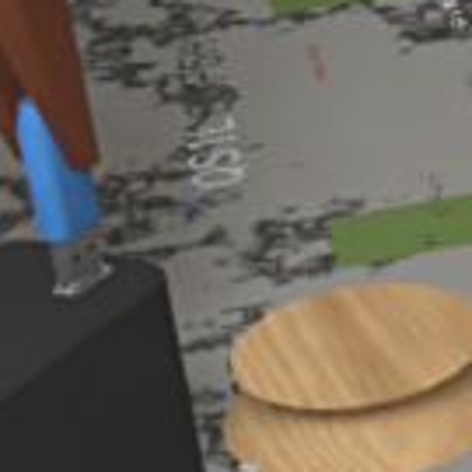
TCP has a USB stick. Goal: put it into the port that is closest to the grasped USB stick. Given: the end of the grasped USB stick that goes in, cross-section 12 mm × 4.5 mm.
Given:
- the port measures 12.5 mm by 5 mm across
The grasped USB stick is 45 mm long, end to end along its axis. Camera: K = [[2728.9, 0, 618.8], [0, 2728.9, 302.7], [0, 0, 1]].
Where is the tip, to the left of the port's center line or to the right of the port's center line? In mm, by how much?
0.0 mm
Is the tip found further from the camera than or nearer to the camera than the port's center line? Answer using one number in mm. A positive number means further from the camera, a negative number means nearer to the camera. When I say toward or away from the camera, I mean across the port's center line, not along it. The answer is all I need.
0.0
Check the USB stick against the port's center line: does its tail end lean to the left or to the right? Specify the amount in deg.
0 deg
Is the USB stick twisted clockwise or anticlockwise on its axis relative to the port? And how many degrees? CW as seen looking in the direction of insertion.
Hard to tell from this view: somewhere between 11 deg clockwise and 21 deg anticlockwise. A closer look or another angle would help.
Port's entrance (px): [82, 279]
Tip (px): [81, 273]
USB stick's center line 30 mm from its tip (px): [56, 156]
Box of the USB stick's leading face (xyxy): [57, 261, 105, 286]
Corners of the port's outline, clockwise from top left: [57, 290], [91, 266], [107, 269], [73, 293]
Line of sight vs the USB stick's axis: 65 deg
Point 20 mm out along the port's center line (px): [65, 202]
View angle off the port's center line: 65 deg
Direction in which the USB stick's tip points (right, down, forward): [0.10, 0.88, 0.46]
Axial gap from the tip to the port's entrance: 1.5 mm
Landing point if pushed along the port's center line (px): [82, 279]
